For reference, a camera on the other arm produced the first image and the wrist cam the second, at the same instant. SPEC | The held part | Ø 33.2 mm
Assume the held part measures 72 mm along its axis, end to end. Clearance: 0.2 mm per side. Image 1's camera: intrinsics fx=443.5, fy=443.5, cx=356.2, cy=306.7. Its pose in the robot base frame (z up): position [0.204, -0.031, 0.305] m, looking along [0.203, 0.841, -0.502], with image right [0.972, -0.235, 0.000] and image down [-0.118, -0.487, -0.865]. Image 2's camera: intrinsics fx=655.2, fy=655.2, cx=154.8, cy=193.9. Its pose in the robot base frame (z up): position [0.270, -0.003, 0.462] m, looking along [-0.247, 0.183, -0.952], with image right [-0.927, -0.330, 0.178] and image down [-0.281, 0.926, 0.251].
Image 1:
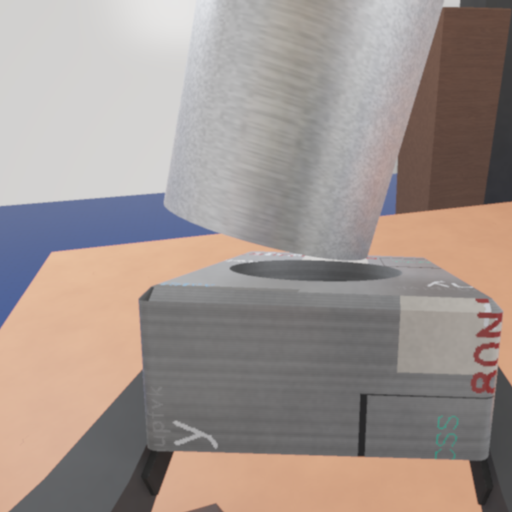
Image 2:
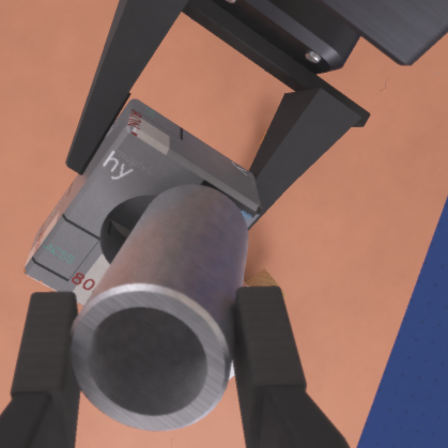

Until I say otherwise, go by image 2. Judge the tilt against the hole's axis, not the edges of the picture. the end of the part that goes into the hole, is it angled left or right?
right

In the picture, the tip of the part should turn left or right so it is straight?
left

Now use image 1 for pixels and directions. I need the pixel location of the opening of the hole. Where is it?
(317, 268)

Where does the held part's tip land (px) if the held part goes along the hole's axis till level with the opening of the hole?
(271, 276)

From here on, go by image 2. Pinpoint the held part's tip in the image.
(193, 237)

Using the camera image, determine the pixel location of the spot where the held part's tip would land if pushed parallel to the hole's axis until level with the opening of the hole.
(192, 223)

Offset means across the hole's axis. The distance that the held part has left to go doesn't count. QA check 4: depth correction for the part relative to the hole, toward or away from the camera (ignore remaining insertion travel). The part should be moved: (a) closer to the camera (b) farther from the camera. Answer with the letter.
b

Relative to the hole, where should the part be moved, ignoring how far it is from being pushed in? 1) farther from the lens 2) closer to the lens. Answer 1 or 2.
1

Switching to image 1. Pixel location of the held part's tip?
(271, 227)

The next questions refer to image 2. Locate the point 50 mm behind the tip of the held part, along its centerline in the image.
(165, 312)

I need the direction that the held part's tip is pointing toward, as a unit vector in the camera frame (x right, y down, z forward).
[0.18, -0.28, 0.94]

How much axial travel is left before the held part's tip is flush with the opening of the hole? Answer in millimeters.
8 mm

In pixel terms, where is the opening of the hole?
(152, 240)

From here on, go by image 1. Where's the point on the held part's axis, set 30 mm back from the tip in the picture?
(317, 29)

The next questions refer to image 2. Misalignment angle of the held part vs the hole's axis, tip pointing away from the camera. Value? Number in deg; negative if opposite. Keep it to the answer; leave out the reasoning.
12

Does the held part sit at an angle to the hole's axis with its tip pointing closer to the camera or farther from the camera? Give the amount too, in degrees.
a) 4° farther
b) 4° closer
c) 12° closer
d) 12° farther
d

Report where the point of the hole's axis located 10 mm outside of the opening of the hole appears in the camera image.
(150, 258)
